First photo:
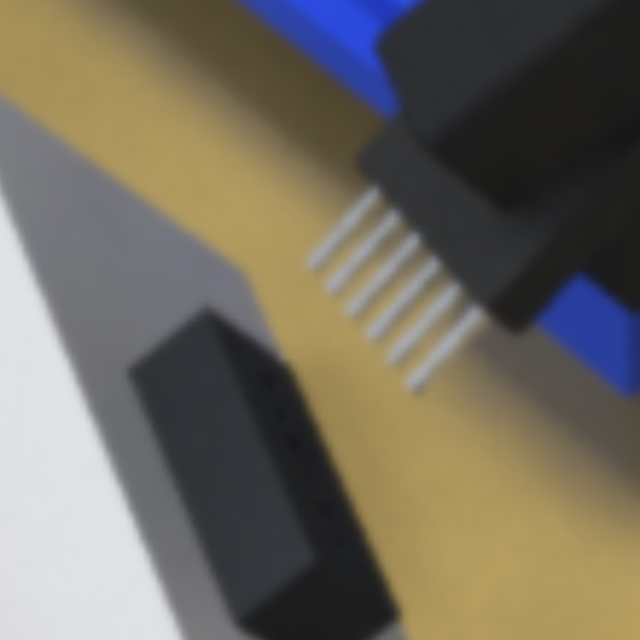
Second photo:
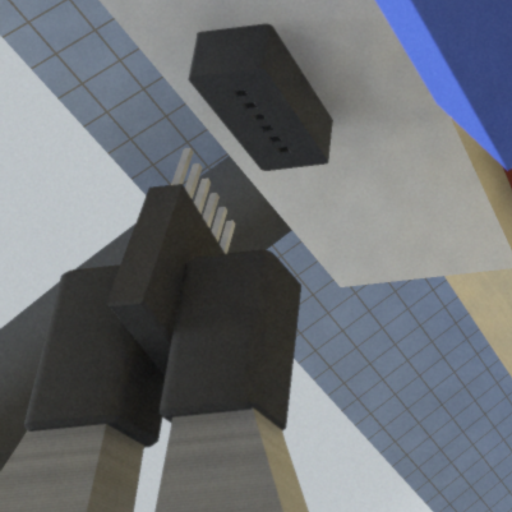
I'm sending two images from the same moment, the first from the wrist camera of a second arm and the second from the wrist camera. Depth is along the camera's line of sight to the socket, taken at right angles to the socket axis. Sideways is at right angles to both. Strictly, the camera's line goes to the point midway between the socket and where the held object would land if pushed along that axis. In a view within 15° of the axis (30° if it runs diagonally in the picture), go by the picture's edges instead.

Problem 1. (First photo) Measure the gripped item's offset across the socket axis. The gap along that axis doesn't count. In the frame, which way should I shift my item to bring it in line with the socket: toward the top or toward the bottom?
bottom
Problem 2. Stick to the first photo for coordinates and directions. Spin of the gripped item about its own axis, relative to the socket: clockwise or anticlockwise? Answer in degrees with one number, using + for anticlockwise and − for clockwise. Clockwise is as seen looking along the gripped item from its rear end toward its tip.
-1
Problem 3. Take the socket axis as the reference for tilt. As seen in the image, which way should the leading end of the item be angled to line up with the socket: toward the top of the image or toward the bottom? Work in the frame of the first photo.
top
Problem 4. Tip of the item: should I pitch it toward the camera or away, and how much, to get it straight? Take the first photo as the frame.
Away, 8°
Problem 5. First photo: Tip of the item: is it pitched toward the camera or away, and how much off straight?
Toward, 8°
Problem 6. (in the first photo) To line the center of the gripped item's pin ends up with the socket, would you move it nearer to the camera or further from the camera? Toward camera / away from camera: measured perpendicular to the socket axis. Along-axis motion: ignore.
further
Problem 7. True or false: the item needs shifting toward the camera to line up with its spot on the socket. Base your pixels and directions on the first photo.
False
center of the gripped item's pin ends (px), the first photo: (361, 328)
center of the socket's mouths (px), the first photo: (303, 460)
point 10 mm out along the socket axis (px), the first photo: (434, 356)
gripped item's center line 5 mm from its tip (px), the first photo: (420, 263)
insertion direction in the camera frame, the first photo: [-0.77, 0.59, 0.24]
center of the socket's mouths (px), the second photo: (263, 123)
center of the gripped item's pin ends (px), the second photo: (210, 187)
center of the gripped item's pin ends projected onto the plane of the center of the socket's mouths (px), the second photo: (221, 124)
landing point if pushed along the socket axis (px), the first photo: (250, 416)
